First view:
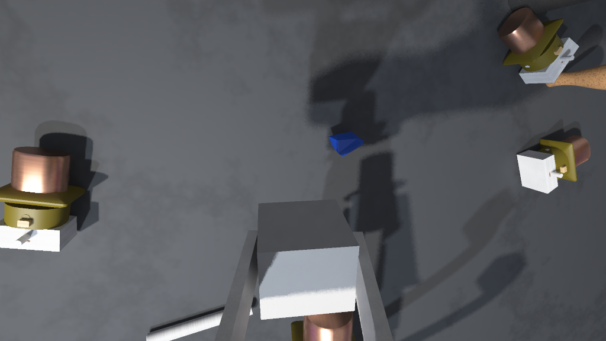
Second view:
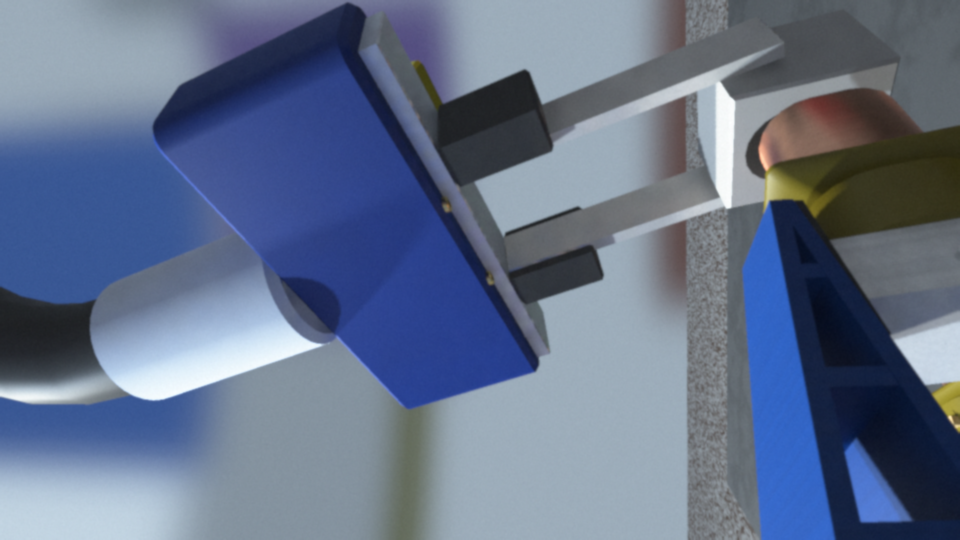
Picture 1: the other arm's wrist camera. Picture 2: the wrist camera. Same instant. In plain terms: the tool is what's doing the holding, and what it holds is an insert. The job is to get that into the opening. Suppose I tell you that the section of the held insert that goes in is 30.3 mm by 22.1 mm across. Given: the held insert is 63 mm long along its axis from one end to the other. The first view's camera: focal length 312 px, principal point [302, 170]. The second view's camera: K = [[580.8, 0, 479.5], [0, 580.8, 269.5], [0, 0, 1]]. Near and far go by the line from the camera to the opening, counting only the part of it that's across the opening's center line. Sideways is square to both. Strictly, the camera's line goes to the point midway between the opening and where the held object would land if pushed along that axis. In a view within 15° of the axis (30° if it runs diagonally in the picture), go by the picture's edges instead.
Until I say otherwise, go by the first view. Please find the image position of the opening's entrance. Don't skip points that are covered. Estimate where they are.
[302, 283]

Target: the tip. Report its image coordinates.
[327, 305]

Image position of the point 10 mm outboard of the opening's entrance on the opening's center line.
[302, 300]

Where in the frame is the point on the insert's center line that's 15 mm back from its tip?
[326, 330]

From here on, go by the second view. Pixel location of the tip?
[824, 131]

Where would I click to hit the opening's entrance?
[805, 142]

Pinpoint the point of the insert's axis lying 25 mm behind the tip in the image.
[867, 195]

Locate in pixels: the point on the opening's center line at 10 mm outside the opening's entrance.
[821, 162]

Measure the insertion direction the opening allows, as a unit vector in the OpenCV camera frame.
[-0.01, -0.70, 0.72]

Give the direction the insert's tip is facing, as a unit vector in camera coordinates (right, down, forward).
[0.04, -0.71, 0.70]

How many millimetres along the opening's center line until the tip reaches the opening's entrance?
12.5 mm

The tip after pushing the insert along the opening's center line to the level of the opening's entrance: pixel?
[803, 106]

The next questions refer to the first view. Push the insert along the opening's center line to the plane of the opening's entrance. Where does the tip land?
[328, 283]

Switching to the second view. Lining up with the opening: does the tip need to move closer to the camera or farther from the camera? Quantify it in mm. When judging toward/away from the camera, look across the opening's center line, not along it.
10.7 mm farther

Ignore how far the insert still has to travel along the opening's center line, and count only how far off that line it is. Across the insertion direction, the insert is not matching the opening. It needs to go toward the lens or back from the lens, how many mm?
Back from the lens, 10.7 mm.

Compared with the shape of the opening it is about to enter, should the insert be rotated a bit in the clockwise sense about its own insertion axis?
Yes

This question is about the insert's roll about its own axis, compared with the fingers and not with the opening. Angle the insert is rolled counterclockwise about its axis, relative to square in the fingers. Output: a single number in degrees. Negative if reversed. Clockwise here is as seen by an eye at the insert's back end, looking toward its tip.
+15

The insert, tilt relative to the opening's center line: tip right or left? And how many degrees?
3 deg right

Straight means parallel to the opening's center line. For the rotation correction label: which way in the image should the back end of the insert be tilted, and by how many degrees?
Right, 3°

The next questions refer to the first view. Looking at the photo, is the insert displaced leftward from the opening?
No
